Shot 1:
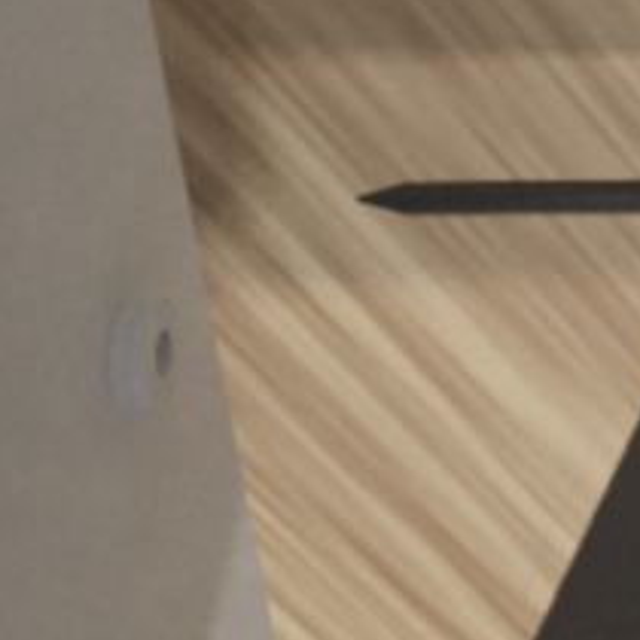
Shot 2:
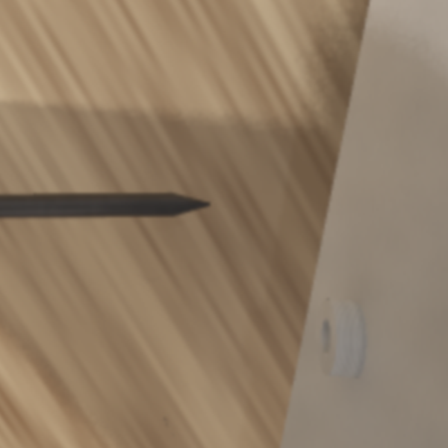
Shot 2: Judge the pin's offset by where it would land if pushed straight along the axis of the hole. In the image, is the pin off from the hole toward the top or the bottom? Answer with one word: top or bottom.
top
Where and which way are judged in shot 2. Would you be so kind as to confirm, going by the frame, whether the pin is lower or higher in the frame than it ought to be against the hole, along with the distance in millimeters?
Higher, 15.0 mm
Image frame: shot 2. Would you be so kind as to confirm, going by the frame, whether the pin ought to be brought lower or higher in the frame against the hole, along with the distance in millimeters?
Lower, 15.0 mm
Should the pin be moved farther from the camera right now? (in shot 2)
No
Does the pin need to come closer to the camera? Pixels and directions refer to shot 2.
Yes.
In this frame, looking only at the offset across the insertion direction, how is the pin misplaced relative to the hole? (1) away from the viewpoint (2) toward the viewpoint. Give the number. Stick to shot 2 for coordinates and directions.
1
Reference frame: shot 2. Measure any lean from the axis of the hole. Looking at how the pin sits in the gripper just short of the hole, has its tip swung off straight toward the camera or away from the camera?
Its tip has swung 2.7° away from the camera.
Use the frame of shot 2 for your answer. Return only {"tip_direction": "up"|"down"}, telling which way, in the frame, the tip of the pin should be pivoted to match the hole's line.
{"tip_direction": "down"}
